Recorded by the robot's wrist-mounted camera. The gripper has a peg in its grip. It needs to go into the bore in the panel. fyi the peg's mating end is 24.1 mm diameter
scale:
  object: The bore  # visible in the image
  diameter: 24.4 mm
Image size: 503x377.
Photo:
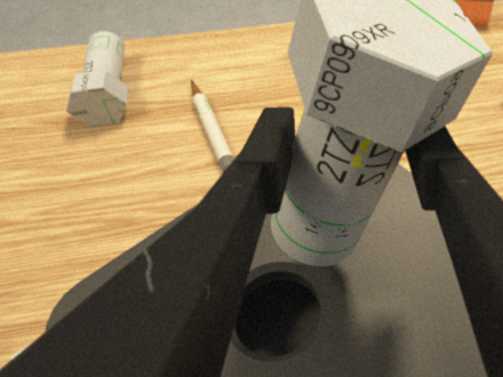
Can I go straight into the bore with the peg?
Not yet. Tilt the peg's top 17° left and 2° towards the camera, pivoting on its tip. Shift the peg 13.8 mm left and 12.2 mm towards the camera. Then guide it straight in.
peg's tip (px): (315, 226)
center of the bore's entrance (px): (276, 308)
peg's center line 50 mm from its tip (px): (373, 83)
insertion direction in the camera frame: [-0.02, 0.66, 0.75]
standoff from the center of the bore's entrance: 18.1 mm
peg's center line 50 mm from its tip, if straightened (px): (304, 91)
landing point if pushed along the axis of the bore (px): (318, 259)
